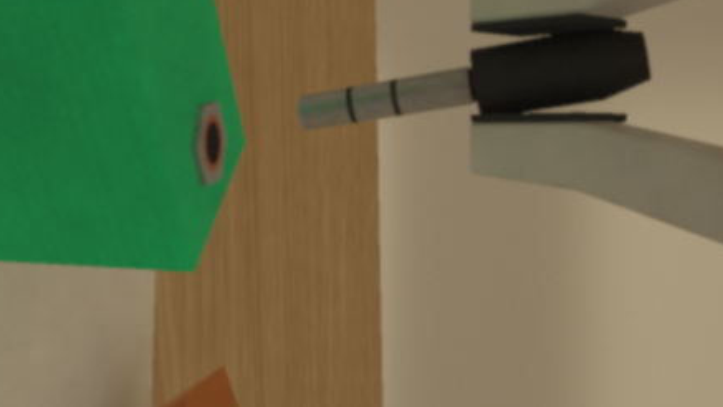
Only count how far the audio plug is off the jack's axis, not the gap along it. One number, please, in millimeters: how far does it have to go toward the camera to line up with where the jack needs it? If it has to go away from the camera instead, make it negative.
+29 mm
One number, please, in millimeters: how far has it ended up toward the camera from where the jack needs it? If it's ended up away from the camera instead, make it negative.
-29 mm
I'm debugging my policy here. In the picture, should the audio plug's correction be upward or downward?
Downward
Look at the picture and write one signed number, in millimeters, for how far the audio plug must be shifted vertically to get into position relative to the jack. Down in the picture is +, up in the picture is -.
+5 mm
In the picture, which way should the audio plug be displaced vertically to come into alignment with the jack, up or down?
Down
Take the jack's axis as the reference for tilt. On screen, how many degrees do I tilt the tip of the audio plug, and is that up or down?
9°, up
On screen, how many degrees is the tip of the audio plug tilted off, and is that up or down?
9°, down
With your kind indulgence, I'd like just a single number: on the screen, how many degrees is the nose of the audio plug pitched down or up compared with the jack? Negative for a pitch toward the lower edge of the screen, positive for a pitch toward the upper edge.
-9°
